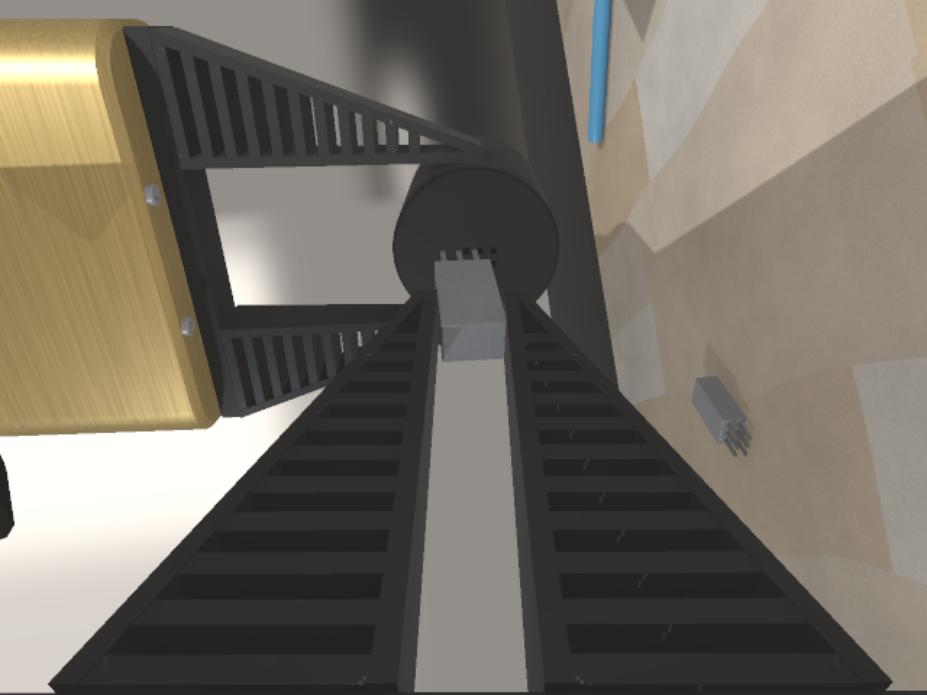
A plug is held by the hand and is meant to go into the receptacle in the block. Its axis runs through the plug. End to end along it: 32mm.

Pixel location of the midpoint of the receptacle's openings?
(479, 257)
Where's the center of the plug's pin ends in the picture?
(458, 259)
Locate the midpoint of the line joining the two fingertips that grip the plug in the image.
(470, 311)
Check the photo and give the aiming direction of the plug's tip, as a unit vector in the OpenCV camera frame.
[-0.10, -0.59, 0.80]
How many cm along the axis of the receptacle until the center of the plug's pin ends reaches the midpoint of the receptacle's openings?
2.1 cm
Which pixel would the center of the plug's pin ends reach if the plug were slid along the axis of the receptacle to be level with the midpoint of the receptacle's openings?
(460, 230)
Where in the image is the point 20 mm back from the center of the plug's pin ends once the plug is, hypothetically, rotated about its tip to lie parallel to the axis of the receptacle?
(457, 296)
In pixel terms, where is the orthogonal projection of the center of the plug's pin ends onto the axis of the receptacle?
(481, 290)
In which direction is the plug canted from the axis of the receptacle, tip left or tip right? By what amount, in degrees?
6 deg left
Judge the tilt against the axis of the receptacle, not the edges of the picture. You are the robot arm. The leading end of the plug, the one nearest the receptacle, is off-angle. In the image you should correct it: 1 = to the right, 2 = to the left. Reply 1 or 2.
1
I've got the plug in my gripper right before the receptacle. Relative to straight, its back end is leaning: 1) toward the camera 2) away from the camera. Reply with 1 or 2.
2
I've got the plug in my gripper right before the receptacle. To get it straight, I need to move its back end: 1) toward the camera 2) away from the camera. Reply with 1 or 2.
1
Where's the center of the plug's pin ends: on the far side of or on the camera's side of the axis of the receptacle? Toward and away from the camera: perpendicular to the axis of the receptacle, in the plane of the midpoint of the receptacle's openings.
camera's side
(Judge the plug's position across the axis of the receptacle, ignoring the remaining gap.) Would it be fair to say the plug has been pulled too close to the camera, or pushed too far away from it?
pulled
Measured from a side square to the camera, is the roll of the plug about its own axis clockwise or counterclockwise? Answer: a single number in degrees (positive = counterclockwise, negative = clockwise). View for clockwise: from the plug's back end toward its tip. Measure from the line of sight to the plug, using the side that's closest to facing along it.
-9
